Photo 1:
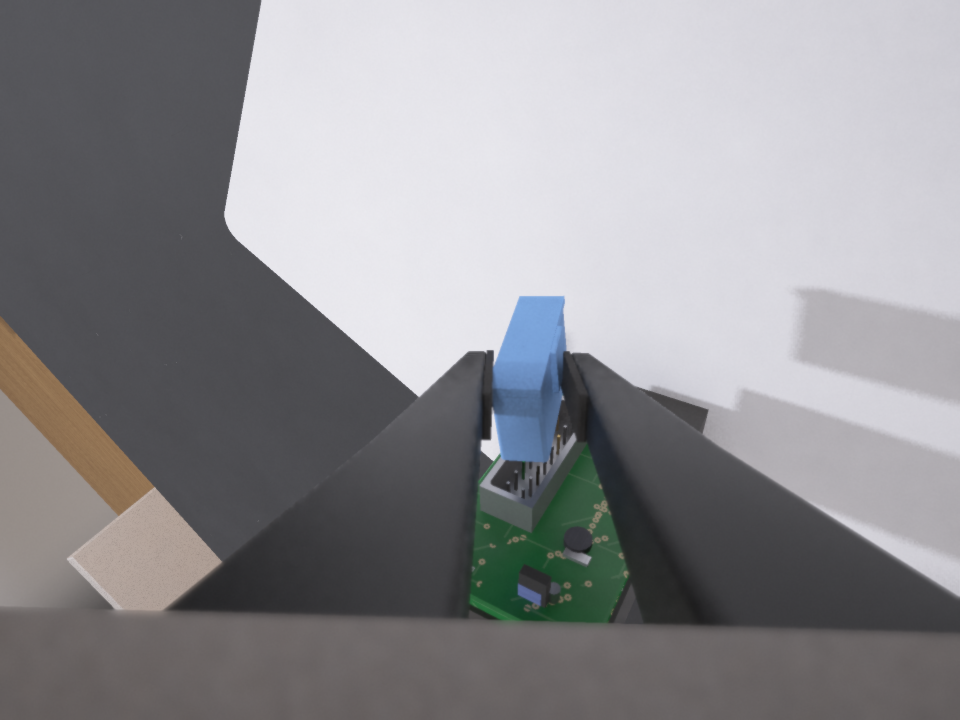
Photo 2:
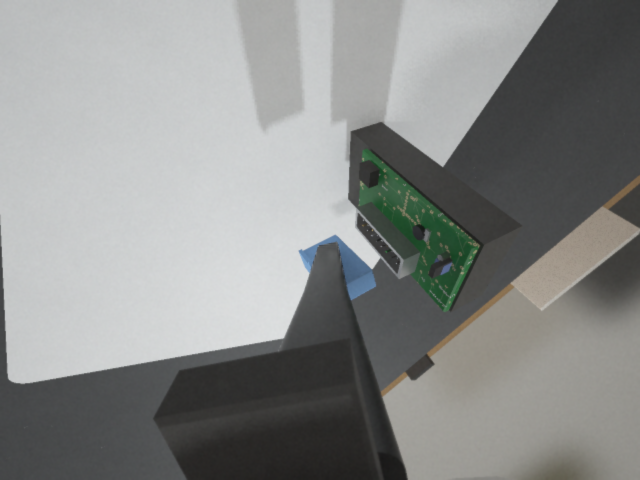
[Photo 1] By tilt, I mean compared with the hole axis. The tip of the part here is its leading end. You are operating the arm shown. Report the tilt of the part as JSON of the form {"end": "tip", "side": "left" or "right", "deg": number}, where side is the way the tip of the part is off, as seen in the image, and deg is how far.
{"end": "tip", "side": "right", "deg": 7}
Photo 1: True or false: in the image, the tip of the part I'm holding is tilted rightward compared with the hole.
True
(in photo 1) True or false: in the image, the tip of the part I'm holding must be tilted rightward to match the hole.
False
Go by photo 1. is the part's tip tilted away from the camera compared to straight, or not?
no
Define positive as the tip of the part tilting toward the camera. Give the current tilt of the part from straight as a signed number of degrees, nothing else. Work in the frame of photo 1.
3
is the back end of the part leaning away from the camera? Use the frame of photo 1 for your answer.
yes
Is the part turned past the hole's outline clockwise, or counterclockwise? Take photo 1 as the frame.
counterclockwise
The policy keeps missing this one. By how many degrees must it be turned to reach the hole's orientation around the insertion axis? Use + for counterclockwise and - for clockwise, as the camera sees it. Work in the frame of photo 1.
-17°
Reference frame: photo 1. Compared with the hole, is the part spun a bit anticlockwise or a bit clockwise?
anticlockwise
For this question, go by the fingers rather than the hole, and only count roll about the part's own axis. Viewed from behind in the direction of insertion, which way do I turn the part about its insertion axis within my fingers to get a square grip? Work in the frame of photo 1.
Anticlockwise
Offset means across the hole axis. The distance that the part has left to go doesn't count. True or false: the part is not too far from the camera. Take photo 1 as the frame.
True
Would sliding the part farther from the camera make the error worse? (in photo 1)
No
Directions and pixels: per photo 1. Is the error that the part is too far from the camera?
No
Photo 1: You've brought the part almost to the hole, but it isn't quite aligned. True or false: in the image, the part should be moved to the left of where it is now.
False
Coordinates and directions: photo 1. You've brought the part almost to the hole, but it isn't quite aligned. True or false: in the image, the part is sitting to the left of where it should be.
True
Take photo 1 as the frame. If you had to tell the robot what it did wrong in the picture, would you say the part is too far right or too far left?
I'd say it's too far left.
